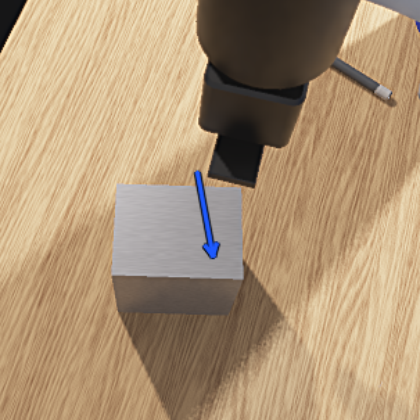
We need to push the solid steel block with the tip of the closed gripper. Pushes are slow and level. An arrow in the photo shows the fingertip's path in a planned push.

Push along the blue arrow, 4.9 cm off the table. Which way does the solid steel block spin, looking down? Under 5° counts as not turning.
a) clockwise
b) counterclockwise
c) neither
a
